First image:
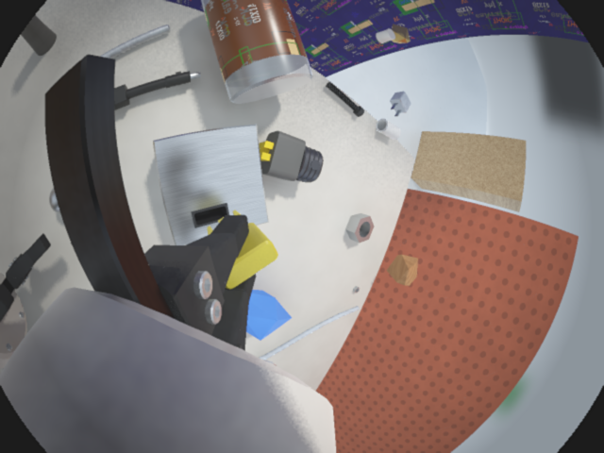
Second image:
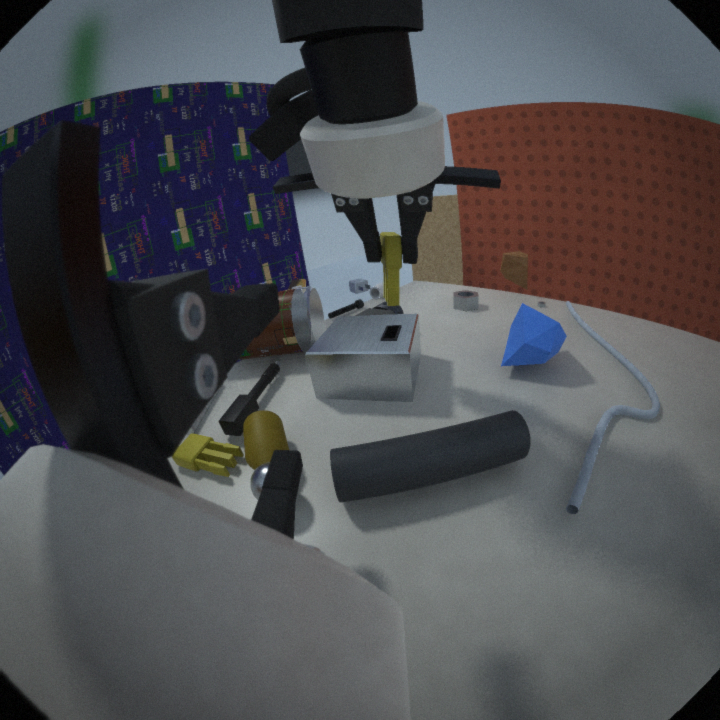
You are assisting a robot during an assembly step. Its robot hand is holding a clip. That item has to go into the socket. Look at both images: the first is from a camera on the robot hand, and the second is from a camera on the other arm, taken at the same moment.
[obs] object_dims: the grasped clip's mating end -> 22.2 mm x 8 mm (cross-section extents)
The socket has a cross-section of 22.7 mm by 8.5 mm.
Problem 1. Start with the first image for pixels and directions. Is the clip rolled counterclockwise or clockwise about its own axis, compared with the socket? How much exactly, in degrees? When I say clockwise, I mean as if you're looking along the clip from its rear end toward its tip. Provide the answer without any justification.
Counterclockwise, 19°
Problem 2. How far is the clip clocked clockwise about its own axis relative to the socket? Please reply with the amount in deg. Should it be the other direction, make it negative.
-19
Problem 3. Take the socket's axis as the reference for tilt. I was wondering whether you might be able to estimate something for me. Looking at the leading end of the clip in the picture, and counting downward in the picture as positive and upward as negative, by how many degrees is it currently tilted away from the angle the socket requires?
-6°
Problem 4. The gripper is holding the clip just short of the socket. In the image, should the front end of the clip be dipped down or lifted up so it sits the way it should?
down
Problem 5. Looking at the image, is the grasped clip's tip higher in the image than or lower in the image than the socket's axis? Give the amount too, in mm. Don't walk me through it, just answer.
Lower, 0.8 mm
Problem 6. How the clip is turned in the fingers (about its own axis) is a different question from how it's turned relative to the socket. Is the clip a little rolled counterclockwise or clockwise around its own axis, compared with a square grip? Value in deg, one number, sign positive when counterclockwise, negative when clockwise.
+20
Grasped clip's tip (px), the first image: (224,223)
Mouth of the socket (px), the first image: (211,215)
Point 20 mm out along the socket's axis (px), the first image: (215,222)
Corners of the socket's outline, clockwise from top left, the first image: (193,213), (225,205), (227,217), (196,225)
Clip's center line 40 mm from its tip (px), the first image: (243,256)
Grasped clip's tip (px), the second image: (391,301)
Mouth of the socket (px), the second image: (391,331)
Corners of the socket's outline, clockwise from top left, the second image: (388,326), (399,325), (394,338), (382,338)
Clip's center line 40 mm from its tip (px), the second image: (390,245)
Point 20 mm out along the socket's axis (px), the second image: (388,305)
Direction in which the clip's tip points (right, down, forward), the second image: [0.05, 0.86, 0.51]
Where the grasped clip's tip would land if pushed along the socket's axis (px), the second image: (394,329)
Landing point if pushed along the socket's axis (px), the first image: (217,215)
